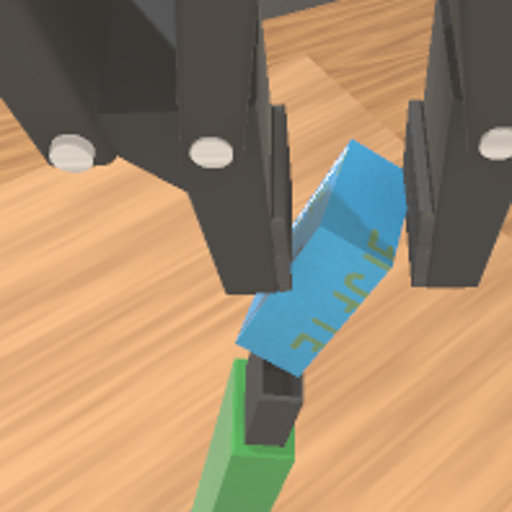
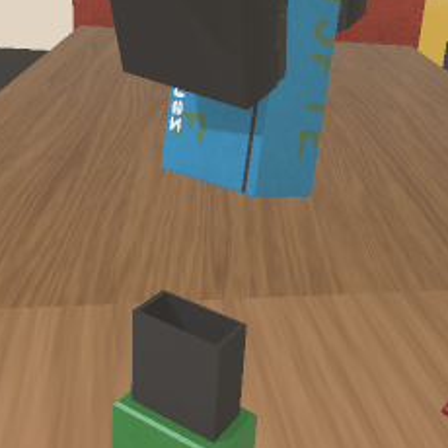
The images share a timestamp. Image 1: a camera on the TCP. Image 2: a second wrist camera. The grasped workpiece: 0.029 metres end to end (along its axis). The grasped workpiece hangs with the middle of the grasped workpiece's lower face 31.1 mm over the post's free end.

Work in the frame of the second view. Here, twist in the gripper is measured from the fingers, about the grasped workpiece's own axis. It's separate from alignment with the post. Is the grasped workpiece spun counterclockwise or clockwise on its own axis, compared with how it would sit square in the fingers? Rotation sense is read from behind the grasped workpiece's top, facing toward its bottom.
Clockwise
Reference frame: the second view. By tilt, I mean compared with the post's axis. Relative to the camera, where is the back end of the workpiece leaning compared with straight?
Away from the camera
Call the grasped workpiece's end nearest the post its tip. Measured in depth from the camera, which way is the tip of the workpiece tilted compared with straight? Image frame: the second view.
Toward the camera
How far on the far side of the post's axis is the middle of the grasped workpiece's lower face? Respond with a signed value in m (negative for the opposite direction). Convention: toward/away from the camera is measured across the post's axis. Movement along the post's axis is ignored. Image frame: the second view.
-0.011
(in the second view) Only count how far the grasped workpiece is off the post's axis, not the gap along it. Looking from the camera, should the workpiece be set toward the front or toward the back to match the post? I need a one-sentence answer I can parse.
It should be set toward the back.
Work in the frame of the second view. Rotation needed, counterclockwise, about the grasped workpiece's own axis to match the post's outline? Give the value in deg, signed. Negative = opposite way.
18
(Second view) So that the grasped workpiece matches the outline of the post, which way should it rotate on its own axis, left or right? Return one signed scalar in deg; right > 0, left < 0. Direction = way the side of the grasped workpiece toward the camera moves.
18
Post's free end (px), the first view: [281, 359]
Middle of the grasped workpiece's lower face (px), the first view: [283, 314]
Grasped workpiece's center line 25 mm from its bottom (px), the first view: [357, 217]
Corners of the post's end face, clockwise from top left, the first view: [260, 317], [302, 321], [303, 402], [259, 398]
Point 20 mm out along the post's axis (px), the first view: [302, 302]
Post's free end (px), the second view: [189, 317]
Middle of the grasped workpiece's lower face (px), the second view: [232, 182]
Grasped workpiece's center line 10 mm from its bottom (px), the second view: [242, 116]
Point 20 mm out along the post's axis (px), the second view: [194, 216]
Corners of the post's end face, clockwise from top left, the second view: [132, 310], [163, 289], [246, 324], [219, 349]
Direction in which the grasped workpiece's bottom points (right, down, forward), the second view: [-0.14, 0.99, 0.09]
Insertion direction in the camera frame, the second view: [-0.07, 0.94, 0.33]
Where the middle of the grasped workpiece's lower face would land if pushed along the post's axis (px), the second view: [221, 355]
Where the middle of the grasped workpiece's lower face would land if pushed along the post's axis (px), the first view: [252, 404]
